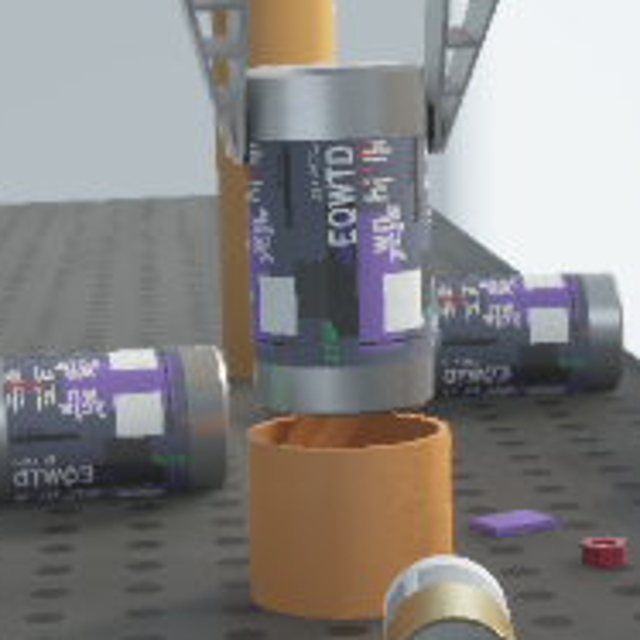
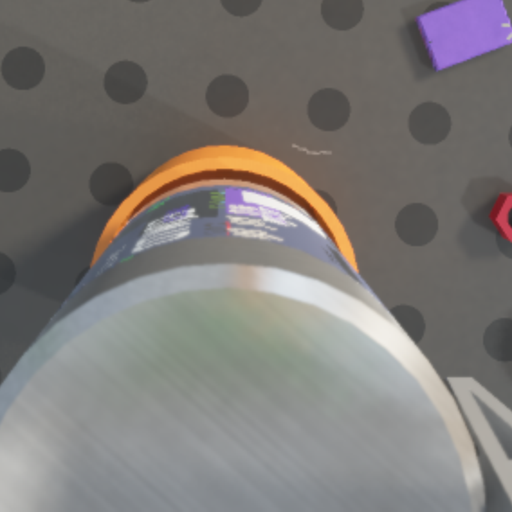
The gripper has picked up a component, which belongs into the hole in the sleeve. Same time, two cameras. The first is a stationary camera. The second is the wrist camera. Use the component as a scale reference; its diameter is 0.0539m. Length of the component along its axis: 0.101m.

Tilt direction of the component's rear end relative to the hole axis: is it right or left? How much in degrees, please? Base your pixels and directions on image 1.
0°

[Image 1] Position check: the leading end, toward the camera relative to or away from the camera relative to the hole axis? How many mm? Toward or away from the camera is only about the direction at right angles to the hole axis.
0 mm

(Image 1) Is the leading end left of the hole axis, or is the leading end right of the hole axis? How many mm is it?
left, 1 mm

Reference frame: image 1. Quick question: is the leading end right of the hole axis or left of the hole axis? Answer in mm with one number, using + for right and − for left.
-1
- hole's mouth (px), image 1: (346, 430)
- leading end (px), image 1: (344, 403)
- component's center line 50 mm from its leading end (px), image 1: (338, 238)
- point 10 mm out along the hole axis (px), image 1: (345, 397)
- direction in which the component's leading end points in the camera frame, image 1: [0.04, 0.99, 0.16]
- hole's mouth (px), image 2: (224, 292)
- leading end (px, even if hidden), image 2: (221, 302)
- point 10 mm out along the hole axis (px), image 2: (224, 303)
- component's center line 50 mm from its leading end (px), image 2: (222, 375)
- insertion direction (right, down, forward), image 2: [-0.02, 0.03, 1.00]
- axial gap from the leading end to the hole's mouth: 8 mm
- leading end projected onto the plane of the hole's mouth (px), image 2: (221, 293)
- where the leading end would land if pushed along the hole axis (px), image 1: (345, 430)

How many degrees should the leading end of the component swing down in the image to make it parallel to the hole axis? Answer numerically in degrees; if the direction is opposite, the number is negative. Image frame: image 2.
0
